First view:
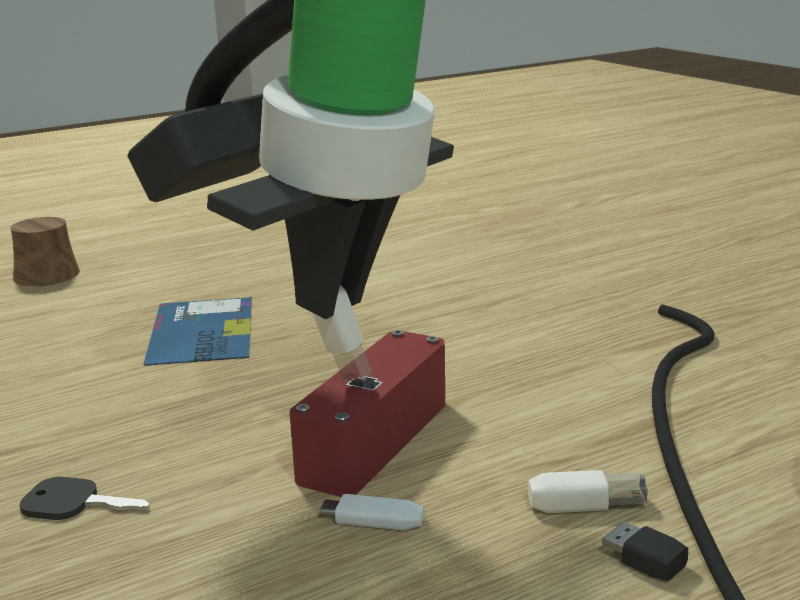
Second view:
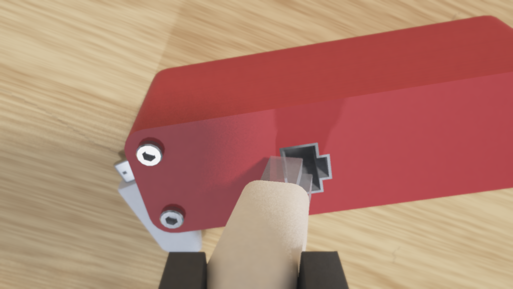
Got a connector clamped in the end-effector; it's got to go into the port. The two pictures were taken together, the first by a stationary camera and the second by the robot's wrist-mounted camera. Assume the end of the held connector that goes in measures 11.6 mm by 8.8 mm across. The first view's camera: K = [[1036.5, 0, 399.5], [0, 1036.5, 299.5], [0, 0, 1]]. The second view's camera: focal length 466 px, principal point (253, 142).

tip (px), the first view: (357, 377)
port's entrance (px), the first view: (364, 383)
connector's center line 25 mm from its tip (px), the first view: (337, 324)
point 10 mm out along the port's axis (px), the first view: (363, 361)
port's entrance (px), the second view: (302, 170)
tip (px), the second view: (285, 182)
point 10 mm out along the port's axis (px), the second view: (306, 199)
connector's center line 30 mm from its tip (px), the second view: (260, 265)
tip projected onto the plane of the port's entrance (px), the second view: (284, 169)
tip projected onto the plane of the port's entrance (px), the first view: (358, 386)

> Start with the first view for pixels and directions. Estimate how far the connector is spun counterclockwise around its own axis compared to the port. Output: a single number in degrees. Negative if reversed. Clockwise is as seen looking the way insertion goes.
-10

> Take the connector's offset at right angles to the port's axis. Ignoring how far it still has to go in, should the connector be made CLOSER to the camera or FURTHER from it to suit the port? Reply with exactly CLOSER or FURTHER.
FURTHER

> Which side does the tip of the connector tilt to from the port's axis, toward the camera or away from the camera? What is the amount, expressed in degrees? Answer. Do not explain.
away, 1°

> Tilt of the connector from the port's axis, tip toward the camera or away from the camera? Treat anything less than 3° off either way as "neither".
neither

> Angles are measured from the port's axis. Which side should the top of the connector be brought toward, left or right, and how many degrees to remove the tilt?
Right, 16°

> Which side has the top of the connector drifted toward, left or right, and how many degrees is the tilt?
Left, 16°

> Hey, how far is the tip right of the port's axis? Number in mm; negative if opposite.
-3

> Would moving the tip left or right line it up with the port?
right

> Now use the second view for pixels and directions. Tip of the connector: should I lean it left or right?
Left.
